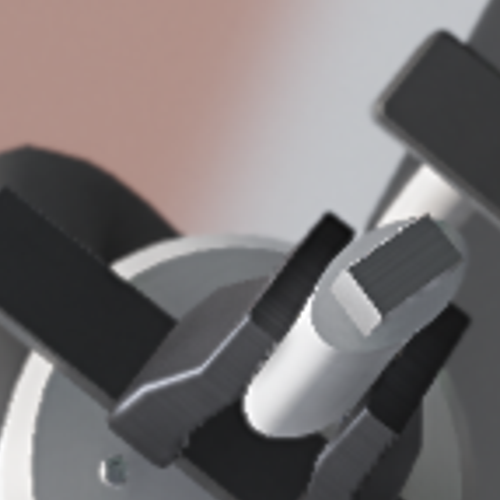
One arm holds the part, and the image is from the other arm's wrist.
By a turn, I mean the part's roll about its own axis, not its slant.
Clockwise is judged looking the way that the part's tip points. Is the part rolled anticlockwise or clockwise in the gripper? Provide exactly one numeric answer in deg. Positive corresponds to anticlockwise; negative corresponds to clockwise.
17

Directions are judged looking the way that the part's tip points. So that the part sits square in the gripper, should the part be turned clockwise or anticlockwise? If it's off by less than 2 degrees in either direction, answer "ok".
Clockwise

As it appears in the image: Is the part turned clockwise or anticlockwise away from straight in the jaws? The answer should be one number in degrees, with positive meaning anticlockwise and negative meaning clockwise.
-17

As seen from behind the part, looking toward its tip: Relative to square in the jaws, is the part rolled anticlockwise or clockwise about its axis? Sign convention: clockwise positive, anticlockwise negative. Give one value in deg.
-17
